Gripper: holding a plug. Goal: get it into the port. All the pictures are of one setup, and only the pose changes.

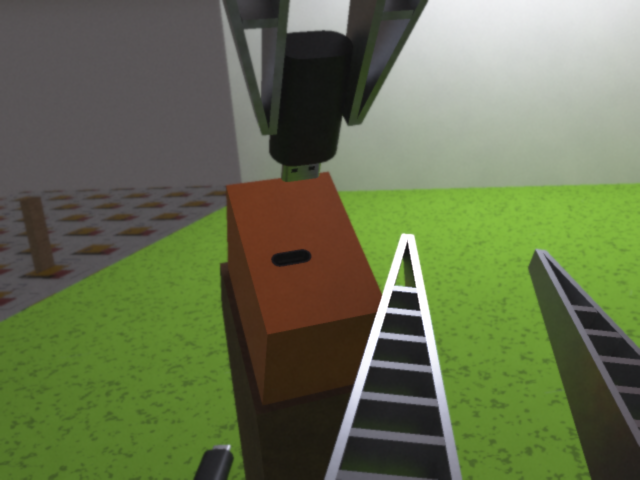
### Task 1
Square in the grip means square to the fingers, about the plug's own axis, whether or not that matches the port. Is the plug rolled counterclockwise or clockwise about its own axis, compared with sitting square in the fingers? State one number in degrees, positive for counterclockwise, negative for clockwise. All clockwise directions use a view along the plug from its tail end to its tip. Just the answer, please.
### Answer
0
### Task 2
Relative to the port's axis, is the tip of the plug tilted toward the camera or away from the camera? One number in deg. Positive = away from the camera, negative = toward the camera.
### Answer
0
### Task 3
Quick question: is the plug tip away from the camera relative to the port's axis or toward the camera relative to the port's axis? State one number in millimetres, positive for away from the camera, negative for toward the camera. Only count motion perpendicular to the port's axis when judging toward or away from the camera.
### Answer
0
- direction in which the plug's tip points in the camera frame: [-0.10, 0.64, 0.76]

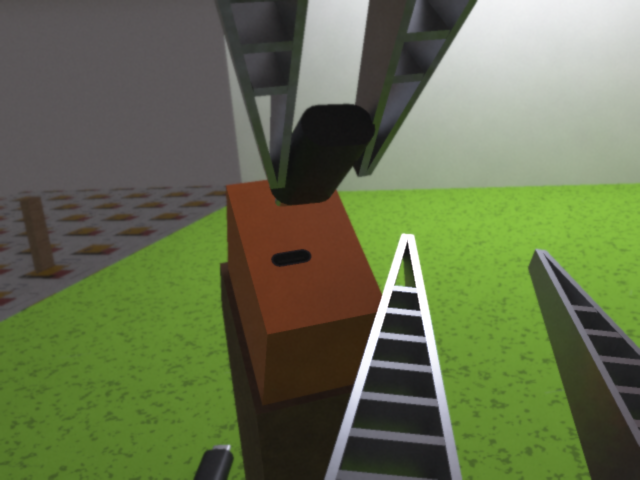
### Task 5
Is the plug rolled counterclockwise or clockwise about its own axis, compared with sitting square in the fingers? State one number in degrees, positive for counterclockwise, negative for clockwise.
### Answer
-1
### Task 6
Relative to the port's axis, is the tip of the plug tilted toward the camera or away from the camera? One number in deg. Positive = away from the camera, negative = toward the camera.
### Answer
18
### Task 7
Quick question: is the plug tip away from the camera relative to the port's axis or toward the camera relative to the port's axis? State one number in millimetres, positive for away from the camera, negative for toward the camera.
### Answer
-1
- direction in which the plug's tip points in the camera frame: [-0.29, 0.35, 0.89]

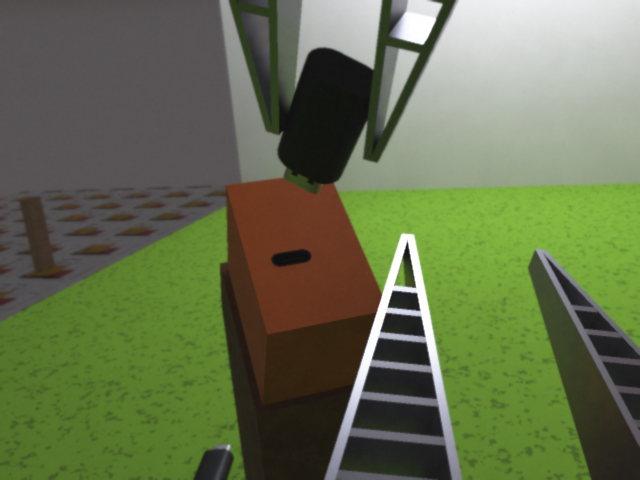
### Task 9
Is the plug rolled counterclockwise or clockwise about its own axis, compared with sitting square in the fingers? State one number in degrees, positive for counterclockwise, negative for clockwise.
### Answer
-1
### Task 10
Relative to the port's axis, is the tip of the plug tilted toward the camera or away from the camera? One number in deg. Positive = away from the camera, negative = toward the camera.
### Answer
7
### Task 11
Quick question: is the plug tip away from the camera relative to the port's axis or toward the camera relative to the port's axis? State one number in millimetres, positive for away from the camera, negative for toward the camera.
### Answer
-1
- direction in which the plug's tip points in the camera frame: [-0.25, 0.52, 0.81]

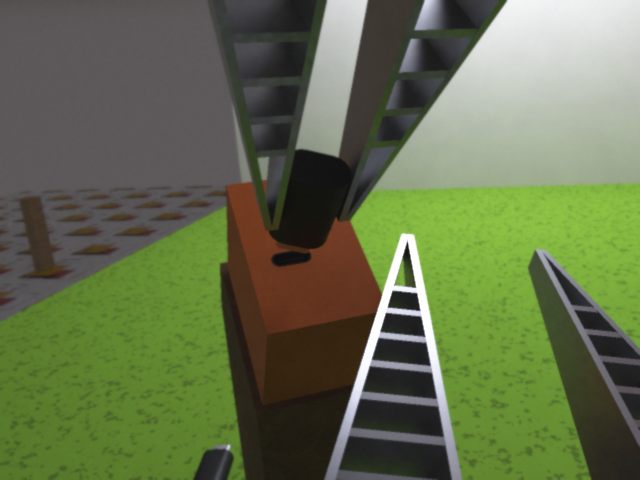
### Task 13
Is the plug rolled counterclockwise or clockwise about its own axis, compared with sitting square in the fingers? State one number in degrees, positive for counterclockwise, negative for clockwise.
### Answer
-22
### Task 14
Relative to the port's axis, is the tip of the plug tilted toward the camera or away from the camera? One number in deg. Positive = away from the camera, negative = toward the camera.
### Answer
10
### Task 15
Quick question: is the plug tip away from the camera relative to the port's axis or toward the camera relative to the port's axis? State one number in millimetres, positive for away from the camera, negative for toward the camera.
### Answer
0
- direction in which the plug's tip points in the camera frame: [-0.19, 0.49, 0.85]

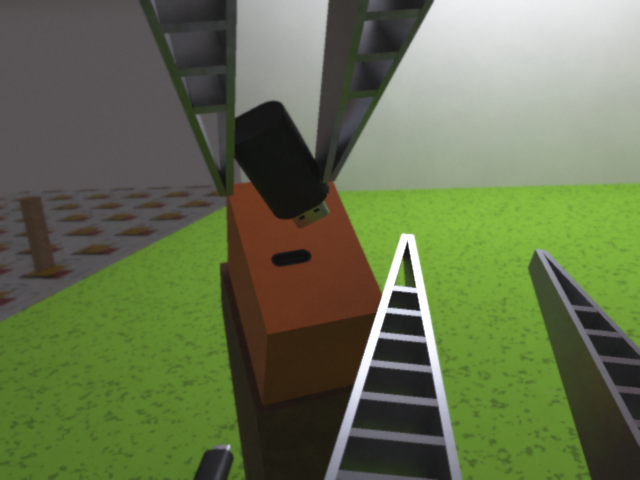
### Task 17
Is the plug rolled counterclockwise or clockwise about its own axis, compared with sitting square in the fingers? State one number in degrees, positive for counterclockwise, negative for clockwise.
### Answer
-1
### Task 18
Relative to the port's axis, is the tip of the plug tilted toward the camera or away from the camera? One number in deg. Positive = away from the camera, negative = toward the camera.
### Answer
5
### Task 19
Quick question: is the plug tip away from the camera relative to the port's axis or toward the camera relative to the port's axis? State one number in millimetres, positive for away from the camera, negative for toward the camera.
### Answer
2
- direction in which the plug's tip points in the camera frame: [0.36, 0.57, 0.74]

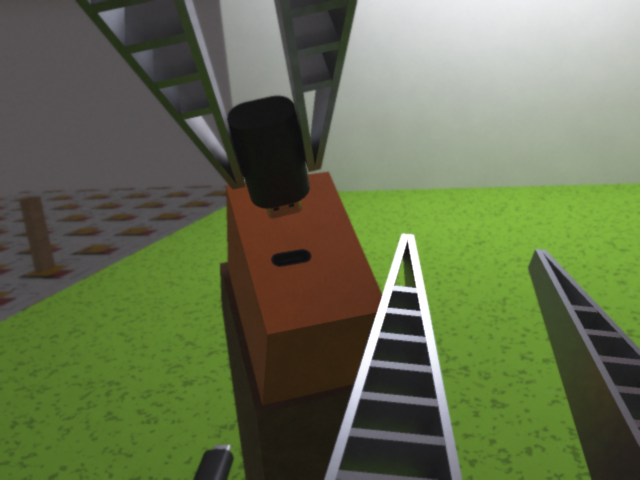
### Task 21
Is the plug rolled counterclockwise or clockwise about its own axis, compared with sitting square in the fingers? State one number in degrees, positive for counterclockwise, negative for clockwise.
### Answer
0
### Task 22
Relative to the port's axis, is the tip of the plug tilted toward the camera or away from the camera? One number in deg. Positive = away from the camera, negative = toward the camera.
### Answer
4
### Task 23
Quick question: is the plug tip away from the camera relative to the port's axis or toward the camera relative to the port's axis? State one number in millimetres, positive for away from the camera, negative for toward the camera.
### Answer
6
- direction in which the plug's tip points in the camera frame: [0.11, 0.59, 0.80]
